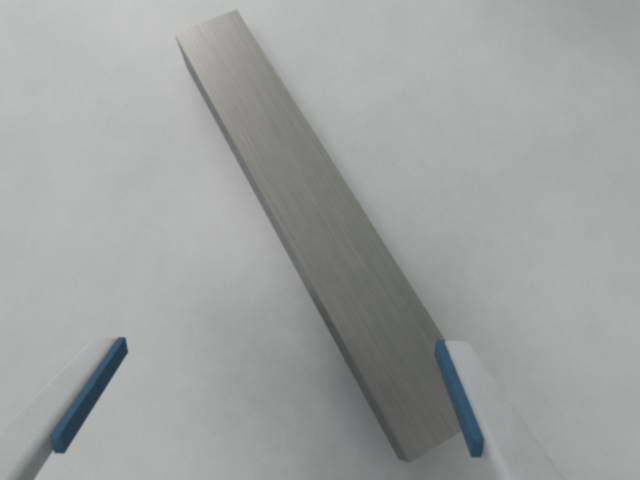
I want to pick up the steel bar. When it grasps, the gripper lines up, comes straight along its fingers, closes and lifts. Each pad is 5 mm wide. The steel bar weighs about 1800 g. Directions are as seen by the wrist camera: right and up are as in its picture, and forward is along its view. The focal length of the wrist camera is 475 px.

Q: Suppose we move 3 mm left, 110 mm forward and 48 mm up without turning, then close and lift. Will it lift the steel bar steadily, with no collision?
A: No.

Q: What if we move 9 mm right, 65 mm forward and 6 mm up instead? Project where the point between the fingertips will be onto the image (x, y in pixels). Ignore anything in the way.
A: [316, 293]

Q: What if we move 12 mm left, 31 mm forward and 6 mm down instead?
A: [250, 342]
